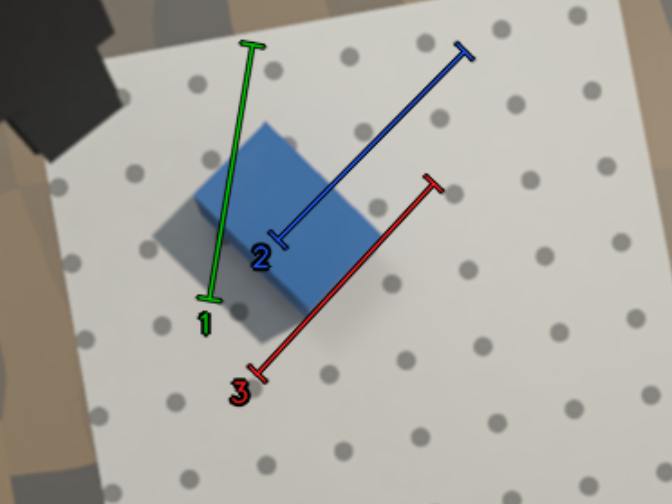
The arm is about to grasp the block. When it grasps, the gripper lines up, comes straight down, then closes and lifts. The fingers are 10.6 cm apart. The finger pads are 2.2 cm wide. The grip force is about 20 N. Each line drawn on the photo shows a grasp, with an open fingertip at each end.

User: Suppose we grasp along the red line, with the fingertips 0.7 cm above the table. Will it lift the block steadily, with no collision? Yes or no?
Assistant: Yes
